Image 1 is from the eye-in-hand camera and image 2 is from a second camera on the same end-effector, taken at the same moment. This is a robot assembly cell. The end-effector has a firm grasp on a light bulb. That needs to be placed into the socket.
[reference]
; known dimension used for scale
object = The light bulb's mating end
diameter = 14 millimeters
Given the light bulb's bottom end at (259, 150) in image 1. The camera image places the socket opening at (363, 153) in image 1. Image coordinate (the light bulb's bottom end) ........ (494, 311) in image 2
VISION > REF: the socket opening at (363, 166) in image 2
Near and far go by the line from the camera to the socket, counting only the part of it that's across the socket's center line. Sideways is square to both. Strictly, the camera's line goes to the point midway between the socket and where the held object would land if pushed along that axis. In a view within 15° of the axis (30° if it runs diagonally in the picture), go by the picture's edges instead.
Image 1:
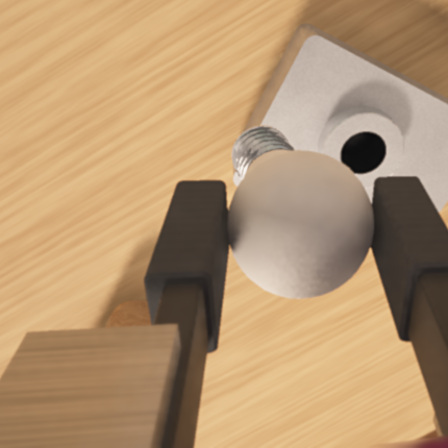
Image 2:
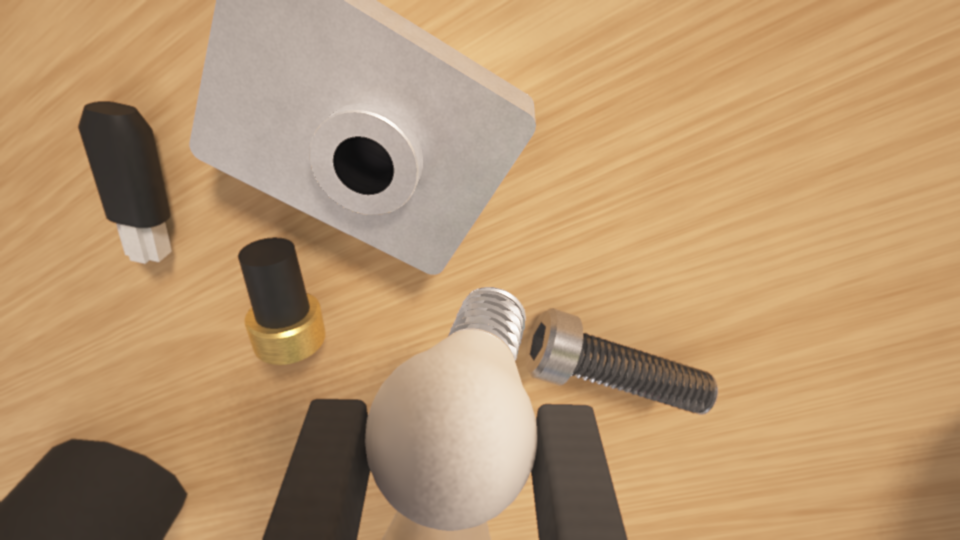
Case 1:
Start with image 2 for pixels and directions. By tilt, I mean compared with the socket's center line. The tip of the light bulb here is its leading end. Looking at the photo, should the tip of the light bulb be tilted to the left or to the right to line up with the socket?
To the left.
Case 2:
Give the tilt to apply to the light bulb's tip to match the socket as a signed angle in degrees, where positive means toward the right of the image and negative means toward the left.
-10°
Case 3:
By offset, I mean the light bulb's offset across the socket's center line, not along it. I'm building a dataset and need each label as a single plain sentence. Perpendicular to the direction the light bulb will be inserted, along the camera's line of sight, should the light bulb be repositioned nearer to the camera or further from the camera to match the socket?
It should be repositioned nearer to the camera.
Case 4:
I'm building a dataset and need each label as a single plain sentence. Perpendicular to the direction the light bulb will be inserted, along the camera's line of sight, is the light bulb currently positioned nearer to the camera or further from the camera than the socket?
It is positioned further from the camera.
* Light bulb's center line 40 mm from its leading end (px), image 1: (320, 256)
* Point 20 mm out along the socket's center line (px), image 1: (382, 184)
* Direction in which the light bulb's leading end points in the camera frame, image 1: [-0.36, -0.44, 0.82]
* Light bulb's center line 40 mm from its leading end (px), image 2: (430, 491)
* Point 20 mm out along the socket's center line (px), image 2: (336, 203)
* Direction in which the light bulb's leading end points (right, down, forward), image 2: [0.27, -0.53, 0.80]
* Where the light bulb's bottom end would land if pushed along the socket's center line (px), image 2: (499, 238)
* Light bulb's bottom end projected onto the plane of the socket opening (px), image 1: (251, 105)
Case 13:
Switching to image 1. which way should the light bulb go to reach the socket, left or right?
right
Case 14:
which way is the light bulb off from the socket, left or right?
left
